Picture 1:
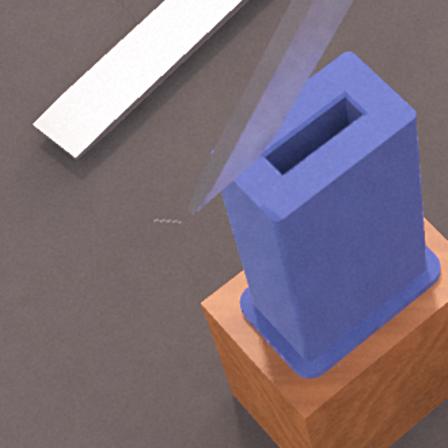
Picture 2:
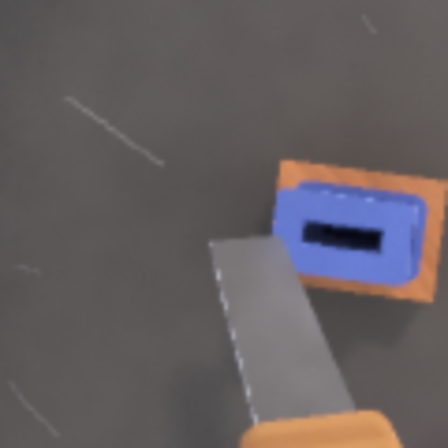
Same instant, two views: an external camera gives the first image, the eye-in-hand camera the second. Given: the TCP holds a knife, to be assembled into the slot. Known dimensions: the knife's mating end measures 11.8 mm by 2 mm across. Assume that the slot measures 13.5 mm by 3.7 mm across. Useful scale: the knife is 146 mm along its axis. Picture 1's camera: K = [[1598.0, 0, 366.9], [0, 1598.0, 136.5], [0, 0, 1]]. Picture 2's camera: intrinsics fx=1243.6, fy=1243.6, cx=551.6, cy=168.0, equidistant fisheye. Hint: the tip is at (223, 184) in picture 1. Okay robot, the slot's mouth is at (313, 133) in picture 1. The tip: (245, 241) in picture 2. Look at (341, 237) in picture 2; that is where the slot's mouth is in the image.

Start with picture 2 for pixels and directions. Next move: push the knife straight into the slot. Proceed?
No. Swing the knife's back end 14 degrees left and 17 degrees up in the image, pivoting on its tip. Turn it 10 degrees clockwise, as seen from its back end. Shift the knife 15.4 mm right. Then push it straight in.
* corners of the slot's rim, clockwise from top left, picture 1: (263, 155), (344, 95), (363, 112), (282, 173)
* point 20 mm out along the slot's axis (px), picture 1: (297, 44)
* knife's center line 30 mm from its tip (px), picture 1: (294, 53)
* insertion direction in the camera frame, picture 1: [0.06, 0.52, 0.85]
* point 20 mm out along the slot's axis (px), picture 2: (332, 240)
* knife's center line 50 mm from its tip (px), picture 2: (288, 369)
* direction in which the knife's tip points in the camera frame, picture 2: [-0.34, -0.27, 0.90]
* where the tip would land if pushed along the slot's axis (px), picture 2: (252, 239)
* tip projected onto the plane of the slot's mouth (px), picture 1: (232, 216)
